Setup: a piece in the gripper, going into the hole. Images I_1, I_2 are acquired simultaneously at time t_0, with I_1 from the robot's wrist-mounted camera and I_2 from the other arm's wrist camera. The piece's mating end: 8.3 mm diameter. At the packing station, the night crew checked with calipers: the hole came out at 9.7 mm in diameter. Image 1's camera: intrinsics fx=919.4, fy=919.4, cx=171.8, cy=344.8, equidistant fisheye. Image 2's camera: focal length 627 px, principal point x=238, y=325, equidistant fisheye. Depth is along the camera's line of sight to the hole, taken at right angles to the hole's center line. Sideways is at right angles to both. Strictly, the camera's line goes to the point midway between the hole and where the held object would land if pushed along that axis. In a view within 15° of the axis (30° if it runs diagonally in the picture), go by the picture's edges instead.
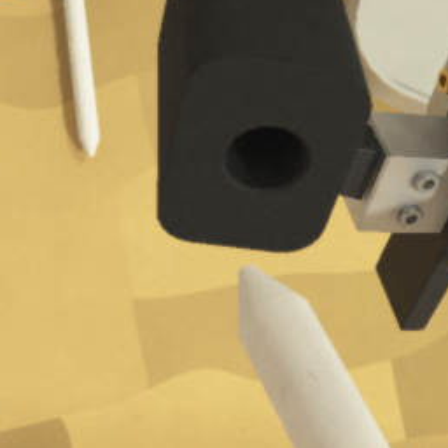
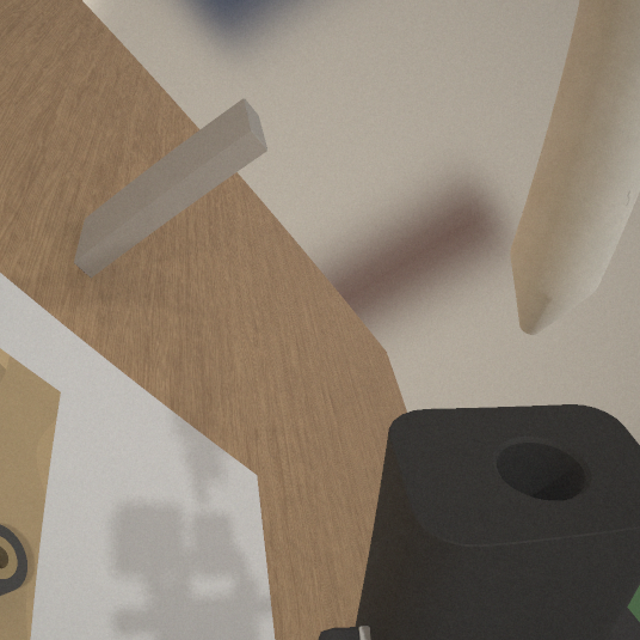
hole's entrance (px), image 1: x=266, y=161
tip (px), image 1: x=246, y=271
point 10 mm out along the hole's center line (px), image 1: x=273, y=219
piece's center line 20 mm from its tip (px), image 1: x=325, y=418
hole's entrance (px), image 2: x=542, y=466
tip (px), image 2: x=529, y=326
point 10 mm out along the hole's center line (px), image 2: x=567, y=381
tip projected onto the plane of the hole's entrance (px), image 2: x=500, y=454
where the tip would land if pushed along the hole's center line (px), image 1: x=238, y=183
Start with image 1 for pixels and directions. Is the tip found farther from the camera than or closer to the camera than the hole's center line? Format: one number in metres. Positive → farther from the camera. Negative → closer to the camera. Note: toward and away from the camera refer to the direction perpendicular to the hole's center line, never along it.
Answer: +0.003
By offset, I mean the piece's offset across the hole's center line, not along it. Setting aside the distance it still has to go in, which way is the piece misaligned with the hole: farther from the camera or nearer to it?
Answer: Farther
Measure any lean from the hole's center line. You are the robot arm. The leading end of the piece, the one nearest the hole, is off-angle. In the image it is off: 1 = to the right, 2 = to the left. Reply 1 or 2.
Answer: 2
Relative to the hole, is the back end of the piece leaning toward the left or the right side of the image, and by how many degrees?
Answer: Toward the right side, 19 degrees
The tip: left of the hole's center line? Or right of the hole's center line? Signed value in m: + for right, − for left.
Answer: -0.004
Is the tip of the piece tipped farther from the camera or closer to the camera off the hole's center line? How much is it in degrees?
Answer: closer, 6 degrees
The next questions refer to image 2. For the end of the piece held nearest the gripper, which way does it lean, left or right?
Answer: right
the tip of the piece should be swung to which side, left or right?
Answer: right
